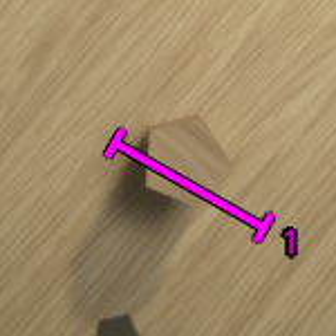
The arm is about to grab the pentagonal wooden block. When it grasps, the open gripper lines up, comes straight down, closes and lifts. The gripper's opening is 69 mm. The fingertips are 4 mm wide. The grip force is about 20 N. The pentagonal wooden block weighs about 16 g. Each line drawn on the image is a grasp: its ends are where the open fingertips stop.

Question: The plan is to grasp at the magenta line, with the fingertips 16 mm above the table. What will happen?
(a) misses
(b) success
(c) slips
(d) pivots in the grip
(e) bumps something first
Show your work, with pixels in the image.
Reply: Open fingertips: (115, 143) and (263, 227)
Way in: clear.
The fingers overlap it by 22 mm from their tips.
Width at the pads: 24 mm
Once gripped, the pads press on it about 20° from head-on.
Weight: about 16 g
Center of mass: (182, 156), 9 mm horizontally from the middle of where it's gripped
The pads can hold that.
Answer: b
